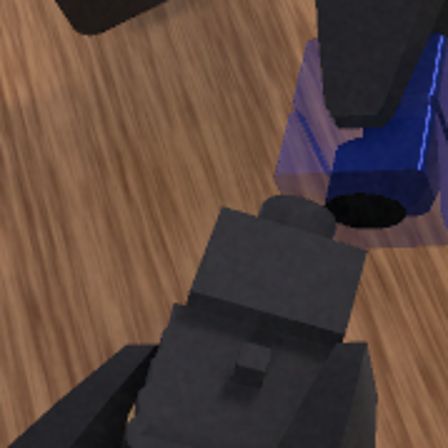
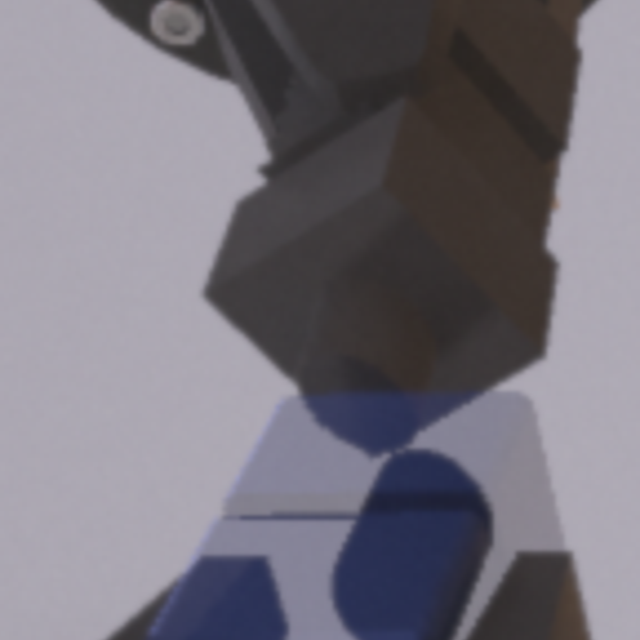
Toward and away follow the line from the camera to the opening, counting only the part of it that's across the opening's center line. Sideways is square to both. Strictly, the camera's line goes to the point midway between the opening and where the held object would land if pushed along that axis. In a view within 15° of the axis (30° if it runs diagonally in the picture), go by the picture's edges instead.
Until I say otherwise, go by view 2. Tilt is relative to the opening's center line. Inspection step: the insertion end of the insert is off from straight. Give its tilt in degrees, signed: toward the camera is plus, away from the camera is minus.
4°

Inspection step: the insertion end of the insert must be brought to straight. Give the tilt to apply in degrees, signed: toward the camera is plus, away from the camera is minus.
-4°

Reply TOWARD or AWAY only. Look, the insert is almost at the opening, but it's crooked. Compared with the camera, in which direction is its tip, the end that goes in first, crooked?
TOWARD

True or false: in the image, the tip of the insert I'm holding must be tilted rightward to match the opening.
False

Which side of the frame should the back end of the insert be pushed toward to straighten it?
Right

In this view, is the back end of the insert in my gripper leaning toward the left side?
Yes

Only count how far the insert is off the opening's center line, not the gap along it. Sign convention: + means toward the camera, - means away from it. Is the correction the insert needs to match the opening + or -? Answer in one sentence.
The correction is -.

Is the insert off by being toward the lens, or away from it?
Toward the lens, 3 mm.

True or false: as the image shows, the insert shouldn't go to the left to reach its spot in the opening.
True

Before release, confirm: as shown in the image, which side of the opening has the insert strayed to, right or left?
Left

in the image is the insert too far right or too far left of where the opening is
too far left
